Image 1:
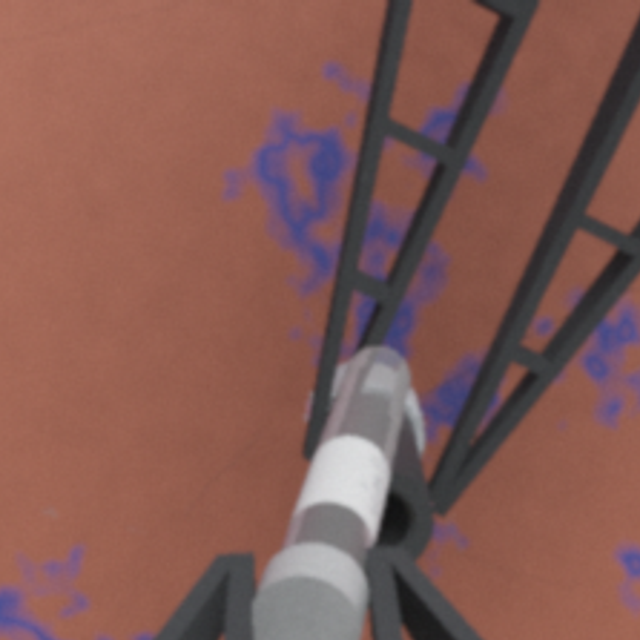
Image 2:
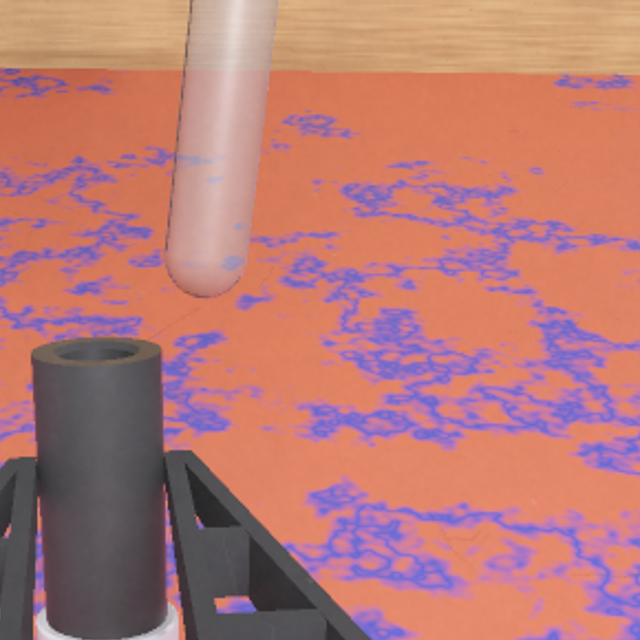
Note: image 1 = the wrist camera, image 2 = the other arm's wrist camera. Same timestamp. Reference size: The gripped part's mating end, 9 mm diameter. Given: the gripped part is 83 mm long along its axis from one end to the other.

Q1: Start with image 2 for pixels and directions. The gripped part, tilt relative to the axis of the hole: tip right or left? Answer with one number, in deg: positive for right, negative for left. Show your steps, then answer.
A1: Tip at (201, 297)
20 mm back along its center line: (222, 105)
If it were straight, that would be at (199, 104)
The difference has a component of 24.0 px right
At about 9.54 px/mm, that's 24.0 / 9.54 = 2.5 mm
Its tail end leans asin(2.5 / 20) = 7° that way, so its tip points left
So: -7
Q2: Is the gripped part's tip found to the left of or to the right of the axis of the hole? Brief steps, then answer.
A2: Tip at (201, 297), hole at (96, 350)
Gap along the axis ≈ 10.9 mm
Pushed straight in, it lands at (201, 394)
Its miss has a component of 103.8 px right
Scale that way ≈ 8.22 px/mm
Offset = 103.8 / 8.22 = 12.6 mm
So: right
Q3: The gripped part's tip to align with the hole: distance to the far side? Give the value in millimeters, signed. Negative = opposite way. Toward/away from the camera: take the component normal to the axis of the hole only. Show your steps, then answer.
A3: Image 2: tip at (201, 297), hole at (96, 350)
Image 1: tip at (380, 371), hole at (378, 523)
Let g be the gap along the axis, d the offset away from image 2's camera, and s the offset to the right in image 2
s ≈ 12.6 mm
In image 2 it looks 5.4 mm out along the axis: 0.98 g + 0.22 d - 0.01 s = 5.4
In image 1 it looks -20.7 mm out along the axis: 0.38 g + 0.76 d - 0.53 s = -20.7
Solving: g = 11.0 mm, d = -24.0 mm
So: 24.0
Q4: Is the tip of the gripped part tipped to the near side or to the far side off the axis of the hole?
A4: near side
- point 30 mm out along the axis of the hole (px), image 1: (390, 606)
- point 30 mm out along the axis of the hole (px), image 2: (86, 107)
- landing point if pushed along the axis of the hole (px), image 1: (376, 348)
